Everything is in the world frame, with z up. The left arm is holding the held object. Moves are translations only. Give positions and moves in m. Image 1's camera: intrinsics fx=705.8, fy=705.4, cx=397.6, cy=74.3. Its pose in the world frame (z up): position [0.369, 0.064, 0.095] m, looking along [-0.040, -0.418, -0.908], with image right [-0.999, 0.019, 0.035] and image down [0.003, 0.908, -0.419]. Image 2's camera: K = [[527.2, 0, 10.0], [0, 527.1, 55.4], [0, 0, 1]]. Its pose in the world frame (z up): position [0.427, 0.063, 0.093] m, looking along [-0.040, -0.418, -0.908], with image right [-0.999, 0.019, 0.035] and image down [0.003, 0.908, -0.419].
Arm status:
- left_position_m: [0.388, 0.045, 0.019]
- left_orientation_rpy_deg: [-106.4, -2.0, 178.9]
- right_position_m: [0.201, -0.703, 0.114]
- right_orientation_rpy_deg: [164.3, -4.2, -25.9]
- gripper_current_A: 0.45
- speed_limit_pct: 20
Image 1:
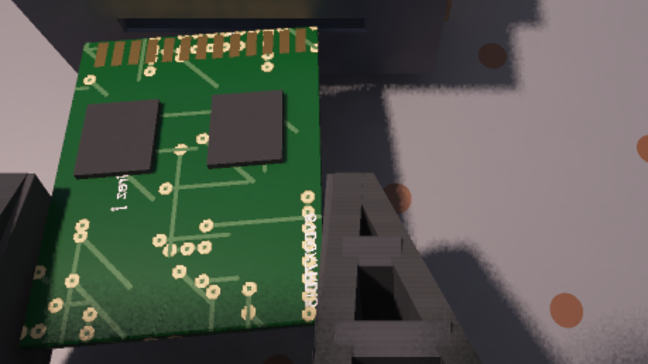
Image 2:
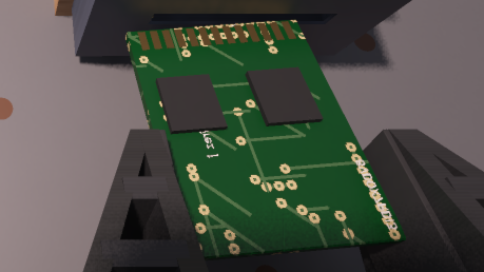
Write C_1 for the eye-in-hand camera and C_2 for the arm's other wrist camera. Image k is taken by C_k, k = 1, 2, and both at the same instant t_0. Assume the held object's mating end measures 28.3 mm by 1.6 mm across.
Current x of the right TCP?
0.201
